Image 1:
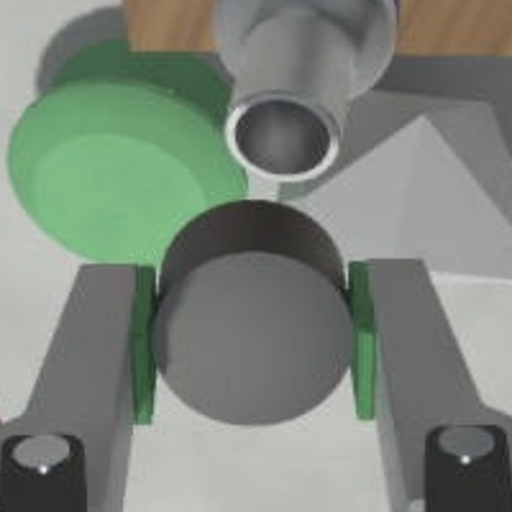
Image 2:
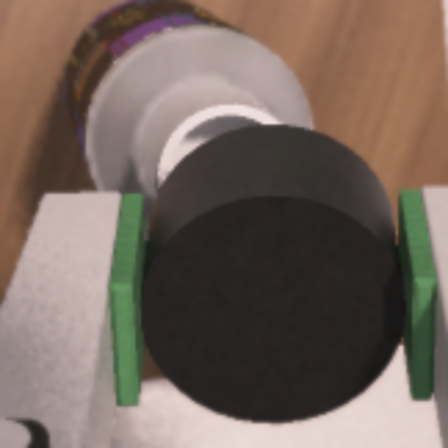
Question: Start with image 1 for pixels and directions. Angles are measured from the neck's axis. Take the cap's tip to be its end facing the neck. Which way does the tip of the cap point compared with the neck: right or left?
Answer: Left
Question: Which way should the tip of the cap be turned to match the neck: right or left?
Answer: Right
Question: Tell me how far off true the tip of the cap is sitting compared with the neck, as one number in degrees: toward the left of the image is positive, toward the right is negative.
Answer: 6°
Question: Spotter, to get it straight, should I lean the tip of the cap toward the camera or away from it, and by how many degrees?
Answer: Toward the camera, 18°
